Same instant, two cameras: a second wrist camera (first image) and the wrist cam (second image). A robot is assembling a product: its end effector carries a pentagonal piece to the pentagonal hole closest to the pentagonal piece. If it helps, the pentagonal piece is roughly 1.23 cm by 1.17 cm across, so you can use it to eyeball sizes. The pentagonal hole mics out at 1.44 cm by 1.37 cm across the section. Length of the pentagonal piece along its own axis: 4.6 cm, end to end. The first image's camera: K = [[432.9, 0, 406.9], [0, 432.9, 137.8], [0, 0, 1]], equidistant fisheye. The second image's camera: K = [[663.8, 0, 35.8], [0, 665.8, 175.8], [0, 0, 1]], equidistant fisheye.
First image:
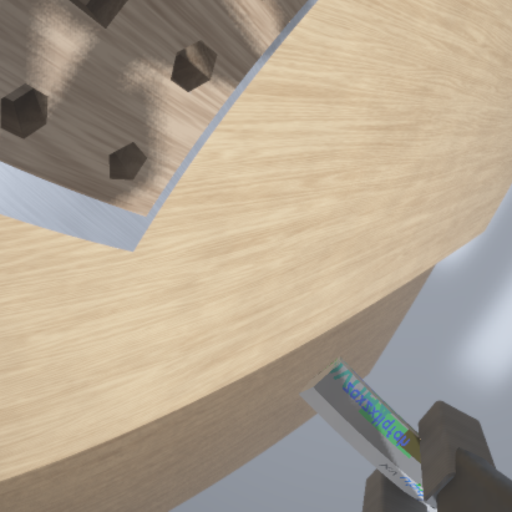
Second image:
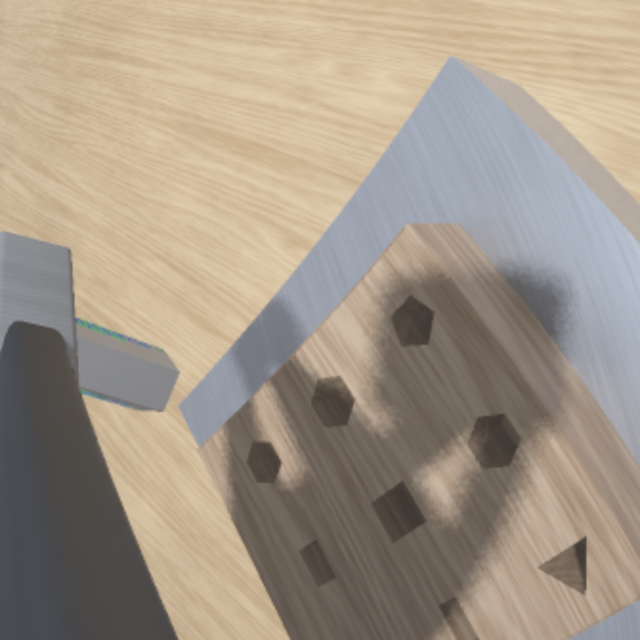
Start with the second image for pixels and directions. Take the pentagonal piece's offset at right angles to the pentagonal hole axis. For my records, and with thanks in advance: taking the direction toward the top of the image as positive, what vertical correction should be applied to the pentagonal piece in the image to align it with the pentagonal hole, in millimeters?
+2.2 mm
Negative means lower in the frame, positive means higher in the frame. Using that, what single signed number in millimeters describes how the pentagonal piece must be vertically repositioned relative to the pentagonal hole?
+2.2 mm
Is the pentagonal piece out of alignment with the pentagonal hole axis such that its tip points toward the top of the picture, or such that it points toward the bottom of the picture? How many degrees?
21.1 deg down
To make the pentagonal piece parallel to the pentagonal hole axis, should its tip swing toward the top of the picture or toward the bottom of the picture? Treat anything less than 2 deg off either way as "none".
up
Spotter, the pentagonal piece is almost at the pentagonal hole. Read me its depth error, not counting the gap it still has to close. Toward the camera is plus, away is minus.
-1.6 mm
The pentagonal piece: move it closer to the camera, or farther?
Closer
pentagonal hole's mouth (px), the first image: (126, 162)
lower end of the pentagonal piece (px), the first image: (321, 374)
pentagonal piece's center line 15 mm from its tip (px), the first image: (371, 424)
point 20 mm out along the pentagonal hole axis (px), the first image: (153, 200)
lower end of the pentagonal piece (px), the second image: (156, 383)
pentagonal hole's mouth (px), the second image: (412, 323)
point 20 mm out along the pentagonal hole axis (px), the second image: (373, 331)
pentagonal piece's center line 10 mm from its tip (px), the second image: (112, 368)
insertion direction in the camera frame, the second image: [0.89, 0.05, 0.46]
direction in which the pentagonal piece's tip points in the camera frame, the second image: [0.85, 0.40, 0.35]
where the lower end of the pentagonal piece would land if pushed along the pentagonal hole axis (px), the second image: (409, 332)
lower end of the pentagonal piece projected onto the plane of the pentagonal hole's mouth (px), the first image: (128, 155)
